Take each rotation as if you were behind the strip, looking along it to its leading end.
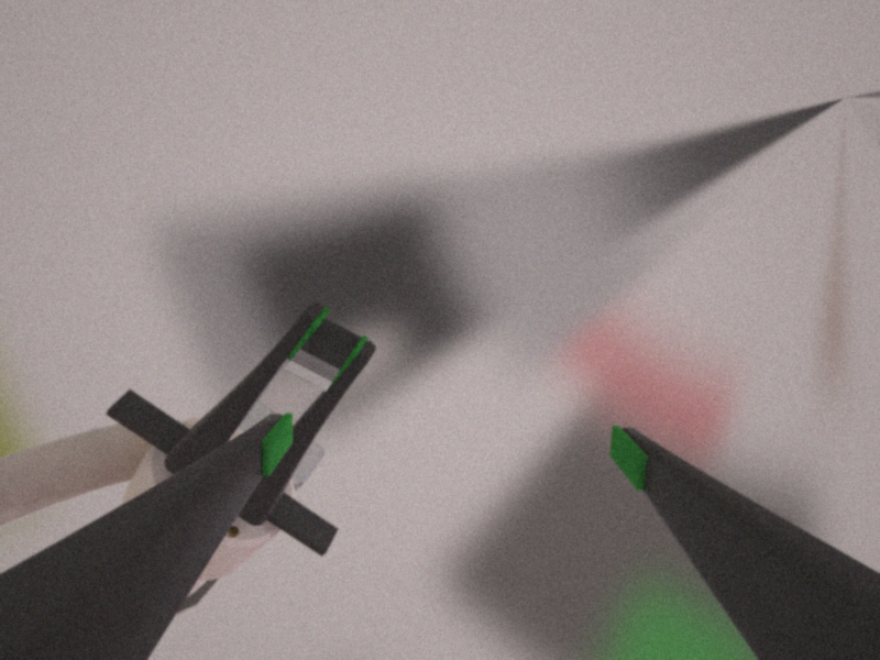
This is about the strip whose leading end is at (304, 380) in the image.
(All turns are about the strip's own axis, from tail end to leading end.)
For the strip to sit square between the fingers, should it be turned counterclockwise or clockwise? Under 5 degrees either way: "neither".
counterclockwise
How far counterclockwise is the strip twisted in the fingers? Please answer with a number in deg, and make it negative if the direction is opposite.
-13
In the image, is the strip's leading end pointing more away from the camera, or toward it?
toward
